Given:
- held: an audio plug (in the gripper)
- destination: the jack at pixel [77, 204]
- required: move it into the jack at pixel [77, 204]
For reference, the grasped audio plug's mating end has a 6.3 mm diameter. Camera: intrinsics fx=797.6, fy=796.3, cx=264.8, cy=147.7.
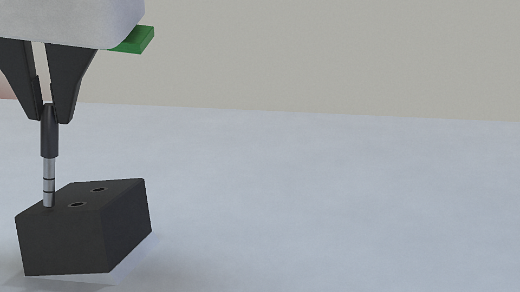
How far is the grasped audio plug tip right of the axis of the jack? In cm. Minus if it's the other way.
-1.52
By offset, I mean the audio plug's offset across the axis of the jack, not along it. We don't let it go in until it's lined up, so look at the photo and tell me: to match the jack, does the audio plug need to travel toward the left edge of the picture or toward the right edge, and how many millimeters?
Toward the right edge, 15.2 mm
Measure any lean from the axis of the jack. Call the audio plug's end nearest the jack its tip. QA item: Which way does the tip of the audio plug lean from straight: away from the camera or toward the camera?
The tip leans 8.7° away from the camera.
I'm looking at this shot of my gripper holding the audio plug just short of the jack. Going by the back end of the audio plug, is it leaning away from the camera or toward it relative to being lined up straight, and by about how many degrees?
Toward the camera, 8.7°
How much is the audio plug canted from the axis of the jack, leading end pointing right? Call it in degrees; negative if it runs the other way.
-9.2
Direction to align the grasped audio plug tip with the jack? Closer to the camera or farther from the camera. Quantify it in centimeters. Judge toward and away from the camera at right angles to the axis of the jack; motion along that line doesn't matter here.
Can't tell exactly from this view: somewhere between 0.50 cm closer and 0.60 cm farther. I'd look again from closer, or from another side.
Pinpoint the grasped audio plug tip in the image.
(49, 206)
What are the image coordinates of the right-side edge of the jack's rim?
(83, 203)
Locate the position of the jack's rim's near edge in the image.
(77, 205)
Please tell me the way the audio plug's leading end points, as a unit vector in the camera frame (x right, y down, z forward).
[-0.08, 0.95, 0.29]
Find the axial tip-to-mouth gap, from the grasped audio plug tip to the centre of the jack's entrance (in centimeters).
0.23 cm
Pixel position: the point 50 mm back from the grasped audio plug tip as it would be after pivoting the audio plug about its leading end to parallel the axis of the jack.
(33, 118)
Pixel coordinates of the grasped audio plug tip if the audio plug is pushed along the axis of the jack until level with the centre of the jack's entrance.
(49, 210)
